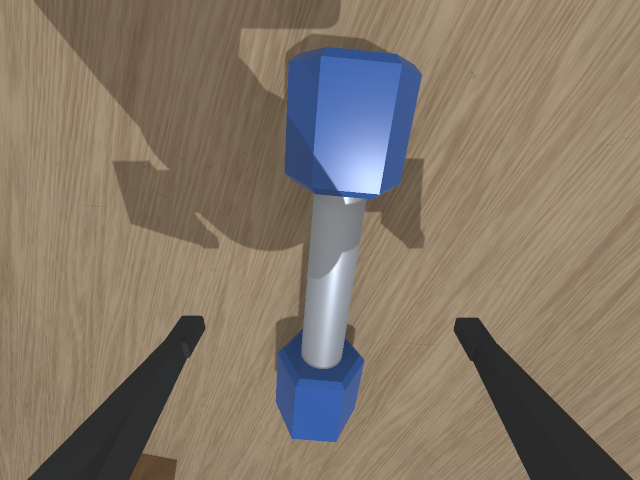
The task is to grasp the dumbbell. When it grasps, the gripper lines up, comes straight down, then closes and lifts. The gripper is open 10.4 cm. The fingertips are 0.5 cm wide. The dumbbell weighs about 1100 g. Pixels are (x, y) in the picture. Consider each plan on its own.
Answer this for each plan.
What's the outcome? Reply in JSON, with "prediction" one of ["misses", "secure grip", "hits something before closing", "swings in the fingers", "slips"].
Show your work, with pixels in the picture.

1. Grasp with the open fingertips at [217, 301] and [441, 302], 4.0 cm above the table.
Way in: clear.
Between the pads: nothing. They close 0.6 cm short of it.
Answer: {"prediction": "misses"}

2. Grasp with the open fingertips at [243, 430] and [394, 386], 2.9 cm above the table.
Way in: clear.
The fingers overlap it by 1.6 cm from their tips.
They meet a corner or a slope.
That's too steep for friction to hold.
Answer: {"prediction": "slips"}
